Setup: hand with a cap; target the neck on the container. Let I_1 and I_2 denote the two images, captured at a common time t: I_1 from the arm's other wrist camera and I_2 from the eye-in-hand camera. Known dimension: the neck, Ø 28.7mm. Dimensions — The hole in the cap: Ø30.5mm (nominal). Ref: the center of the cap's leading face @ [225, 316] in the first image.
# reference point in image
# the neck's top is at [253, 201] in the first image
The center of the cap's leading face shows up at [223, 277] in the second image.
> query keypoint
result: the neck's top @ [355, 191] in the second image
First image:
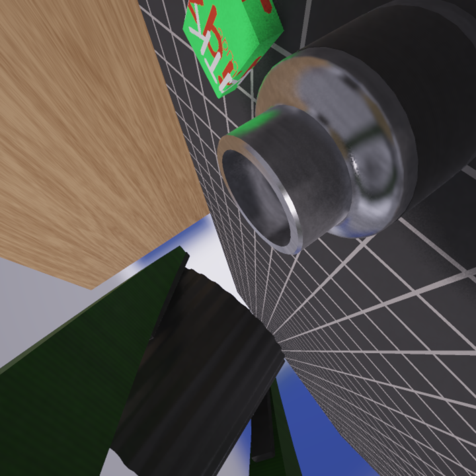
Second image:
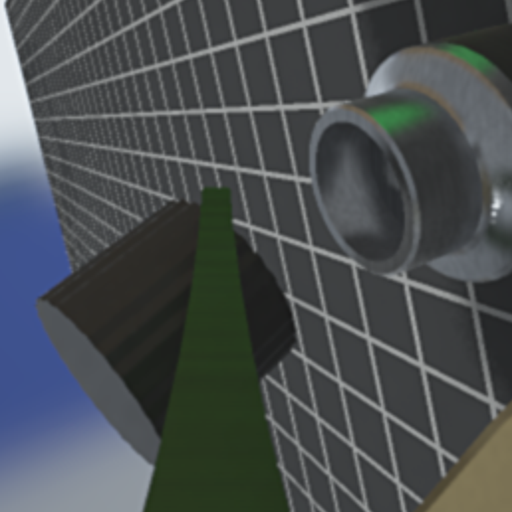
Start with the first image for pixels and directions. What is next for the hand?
Tilt the cap's tail end 11.9 degrees up in the image and 16.6 degrees farther from the camera, pivoting on its leading end. Move the cap 17.8 mm up in the image and 13.9 mm closer to the camera. Then push it straight on.
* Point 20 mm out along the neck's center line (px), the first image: [173, 254]
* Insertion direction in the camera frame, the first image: [0.81, -0.56, 0.17]
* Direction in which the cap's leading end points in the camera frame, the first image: [0.62, -0.64, 0.45]
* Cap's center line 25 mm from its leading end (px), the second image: [114, 372]
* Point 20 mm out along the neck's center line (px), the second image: [246, 227]
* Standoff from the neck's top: 18.8 mm
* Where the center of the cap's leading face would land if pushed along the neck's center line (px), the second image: [312, 246]
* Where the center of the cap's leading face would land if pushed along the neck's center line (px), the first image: [283, 272]

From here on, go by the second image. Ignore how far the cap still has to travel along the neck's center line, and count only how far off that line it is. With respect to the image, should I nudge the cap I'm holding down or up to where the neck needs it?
up

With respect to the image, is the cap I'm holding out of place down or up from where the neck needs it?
down
